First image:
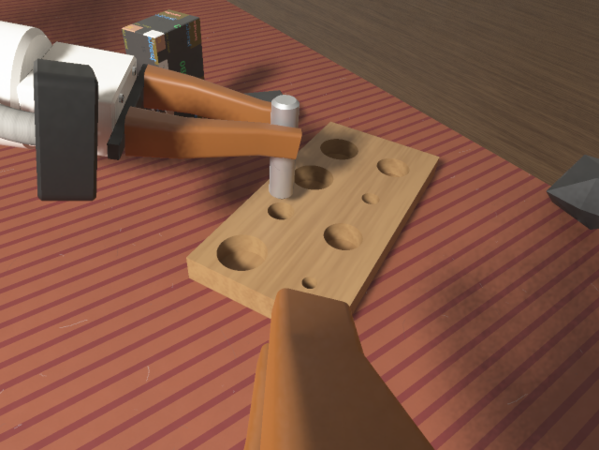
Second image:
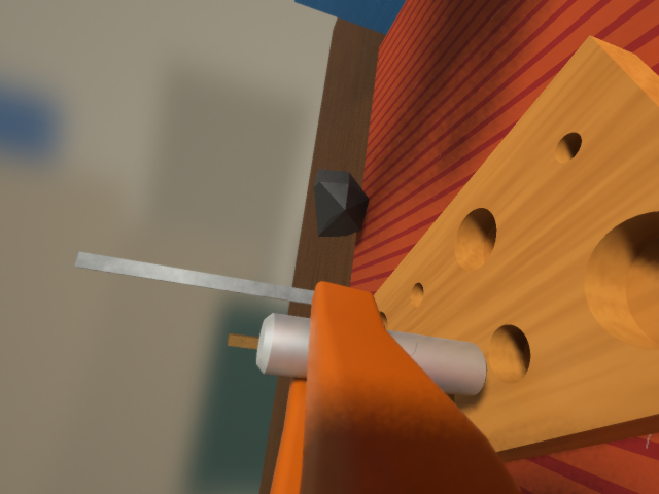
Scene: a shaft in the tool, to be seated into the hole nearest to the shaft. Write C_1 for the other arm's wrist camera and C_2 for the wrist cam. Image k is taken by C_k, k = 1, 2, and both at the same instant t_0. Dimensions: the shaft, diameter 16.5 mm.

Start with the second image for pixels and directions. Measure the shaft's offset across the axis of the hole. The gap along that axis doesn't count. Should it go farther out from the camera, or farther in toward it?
Farther in toward the camera, 4.2 mm.
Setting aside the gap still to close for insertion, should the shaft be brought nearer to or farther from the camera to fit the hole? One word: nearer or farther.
nearer
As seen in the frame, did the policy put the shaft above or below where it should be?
Below
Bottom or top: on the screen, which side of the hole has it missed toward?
bottom
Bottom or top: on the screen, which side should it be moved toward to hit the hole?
top
